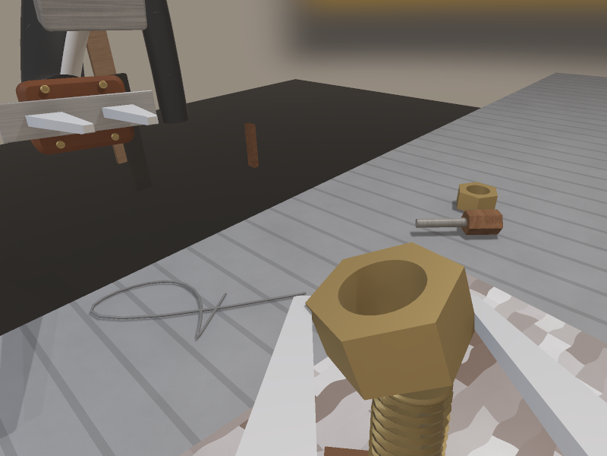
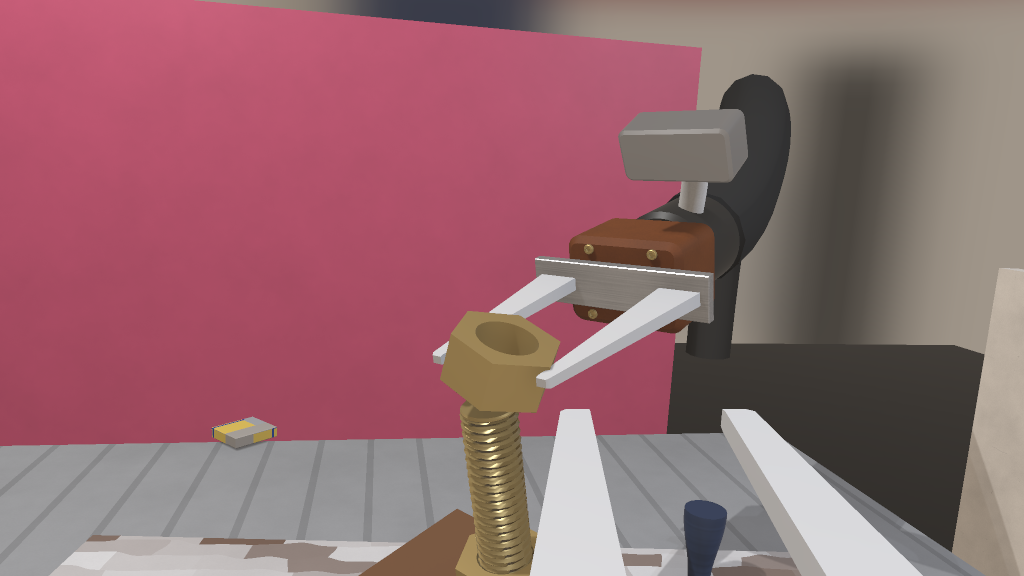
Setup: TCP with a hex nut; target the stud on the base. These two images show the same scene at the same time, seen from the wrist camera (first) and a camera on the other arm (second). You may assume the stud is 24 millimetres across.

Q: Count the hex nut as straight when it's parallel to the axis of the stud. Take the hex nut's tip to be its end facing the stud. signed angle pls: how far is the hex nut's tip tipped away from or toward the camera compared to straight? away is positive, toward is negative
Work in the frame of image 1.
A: +12°
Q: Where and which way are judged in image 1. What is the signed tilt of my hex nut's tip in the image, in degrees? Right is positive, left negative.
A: 17°
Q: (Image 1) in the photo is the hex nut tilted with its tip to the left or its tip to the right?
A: right
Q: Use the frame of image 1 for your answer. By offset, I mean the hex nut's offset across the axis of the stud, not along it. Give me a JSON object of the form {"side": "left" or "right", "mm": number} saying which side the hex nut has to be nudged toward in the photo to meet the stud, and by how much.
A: {"side": "right", "mm": 4.9}
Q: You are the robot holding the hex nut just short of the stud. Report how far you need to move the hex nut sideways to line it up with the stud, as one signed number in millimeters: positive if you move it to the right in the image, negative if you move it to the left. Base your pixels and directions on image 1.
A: +4.9 mm
